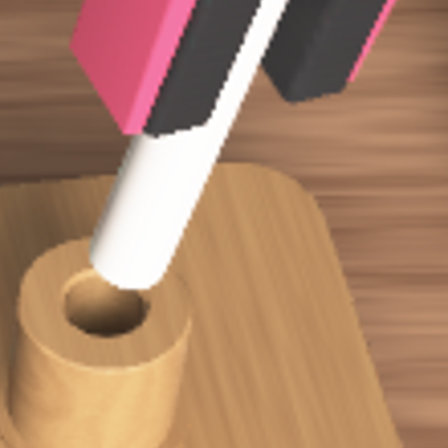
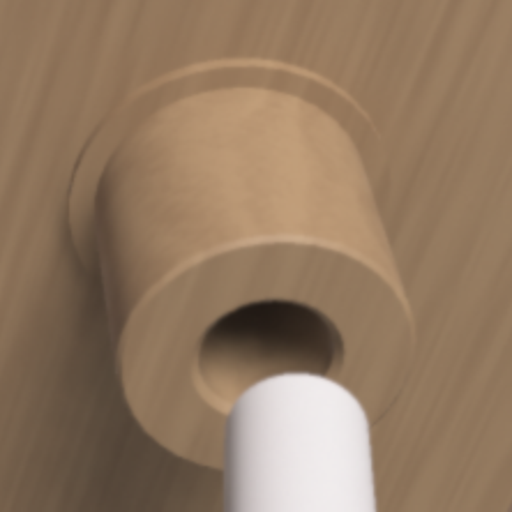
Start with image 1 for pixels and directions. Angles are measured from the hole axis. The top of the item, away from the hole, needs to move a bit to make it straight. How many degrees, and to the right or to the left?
10° to the left
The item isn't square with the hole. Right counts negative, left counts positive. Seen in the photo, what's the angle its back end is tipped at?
-10°
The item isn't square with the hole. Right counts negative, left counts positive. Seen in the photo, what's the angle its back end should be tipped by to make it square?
10°
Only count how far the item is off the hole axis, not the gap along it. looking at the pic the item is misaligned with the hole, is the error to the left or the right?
to the right
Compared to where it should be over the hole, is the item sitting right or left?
right
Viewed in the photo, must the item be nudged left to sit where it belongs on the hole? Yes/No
Yes
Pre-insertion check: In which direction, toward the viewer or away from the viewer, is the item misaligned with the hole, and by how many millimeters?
Toward the viewer, 2.8 mm
